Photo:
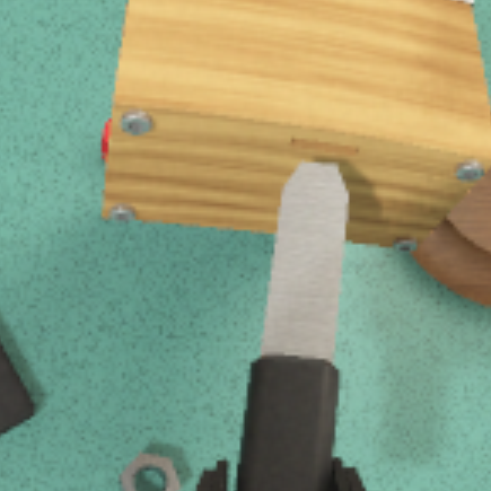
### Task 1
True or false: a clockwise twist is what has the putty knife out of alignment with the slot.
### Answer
False

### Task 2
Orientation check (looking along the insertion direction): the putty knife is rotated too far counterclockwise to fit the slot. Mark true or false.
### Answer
True

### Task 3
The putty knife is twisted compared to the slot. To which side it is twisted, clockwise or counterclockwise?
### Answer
Counterclockwise

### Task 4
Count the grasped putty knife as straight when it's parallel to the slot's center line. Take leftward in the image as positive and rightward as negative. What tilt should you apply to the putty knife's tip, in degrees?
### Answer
7°

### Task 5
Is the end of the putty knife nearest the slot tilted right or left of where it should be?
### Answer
right

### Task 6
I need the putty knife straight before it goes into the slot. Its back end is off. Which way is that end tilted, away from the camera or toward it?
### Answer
Toward the camera.

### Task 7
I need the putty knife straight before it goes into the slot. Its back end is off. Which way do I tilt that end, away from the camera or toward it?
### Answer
Away from the camera.

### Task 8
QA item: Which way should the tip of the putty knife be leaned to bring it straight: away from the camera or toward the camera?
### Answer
The tip should be leaned 2° toward the camera.

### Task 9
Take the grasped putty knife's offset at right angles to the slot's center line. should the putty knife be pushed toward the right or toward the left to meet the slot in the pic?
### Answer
toward the right

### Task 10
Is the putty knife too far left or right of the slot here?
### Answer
left

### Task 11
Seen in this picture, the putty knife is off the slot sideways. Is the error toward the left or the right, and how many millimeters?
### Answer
Toward the left, 1.4 mm

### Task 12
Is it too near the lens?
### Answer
Yes

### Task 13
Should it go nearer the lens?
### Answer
No
